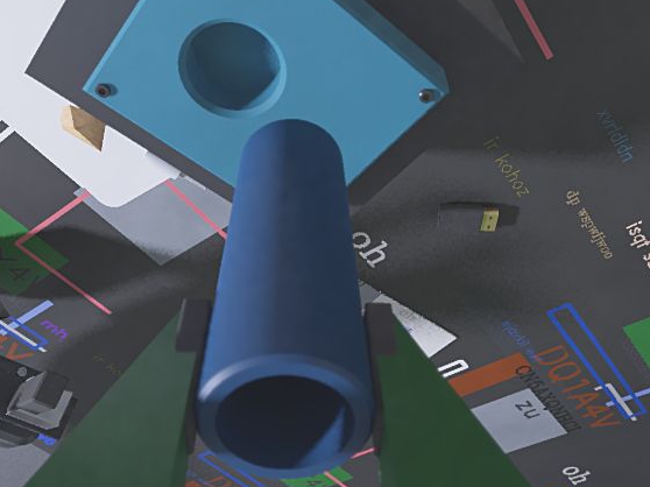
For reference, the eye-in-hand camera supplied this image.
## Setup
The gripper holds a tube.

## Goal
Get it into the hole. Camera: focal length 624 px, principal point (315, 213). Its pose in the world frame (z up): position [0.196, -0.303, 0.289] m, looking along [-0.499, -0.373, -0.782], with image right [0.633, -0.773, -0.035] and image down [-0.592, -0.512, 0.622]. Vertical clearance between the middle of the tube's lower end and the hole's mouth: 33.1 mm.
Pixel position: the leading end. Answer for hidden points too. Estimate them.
(291, 166)

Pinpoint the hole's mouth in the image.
(232, 71)

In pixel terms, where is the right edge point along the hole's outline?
(279, 81)

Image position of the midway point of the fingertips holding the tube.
(288, 313)

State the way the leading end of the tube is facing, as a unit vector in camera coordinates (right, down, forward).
[-0.02, -0.52, 0.85]

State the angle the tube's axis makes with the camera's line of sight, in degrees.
27°

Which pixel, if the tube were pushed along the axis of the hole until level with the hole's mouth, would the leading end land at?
(298, 110)

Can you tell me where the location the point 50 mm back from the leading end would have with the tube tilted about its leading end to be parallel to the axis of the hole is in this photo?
(277, 289)

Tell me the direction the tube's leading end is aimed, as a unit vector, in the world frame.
[-0.13, -0.04, -0.99]

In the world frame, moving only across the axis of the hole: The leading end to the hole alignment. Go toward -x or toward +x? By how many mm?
-x, 3 mm

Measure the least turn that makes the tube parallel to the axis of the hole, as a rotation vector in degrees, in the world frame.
[2, -8, 0]

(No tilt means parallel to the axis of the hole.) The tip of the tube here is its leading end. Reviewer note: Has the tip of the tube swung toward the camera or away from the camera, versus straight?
The tip has swung 8° away from the camera.

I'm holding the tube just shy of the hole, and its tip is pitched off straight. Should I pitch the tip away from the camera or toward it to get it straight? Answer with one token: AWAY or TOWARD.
TOWARD

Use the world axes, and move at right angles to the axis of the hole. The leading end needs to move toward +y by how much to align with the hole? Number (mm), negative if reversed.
+25

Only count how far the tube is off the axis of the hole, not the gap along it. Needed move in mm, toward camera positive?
9 mm

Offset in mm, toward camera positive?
-9 mm

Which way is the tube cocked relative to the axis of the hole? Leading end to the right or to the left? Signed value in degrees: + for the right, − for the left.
-1

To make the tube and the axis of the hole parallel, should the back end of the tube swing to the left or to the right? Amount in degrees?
left, 1°
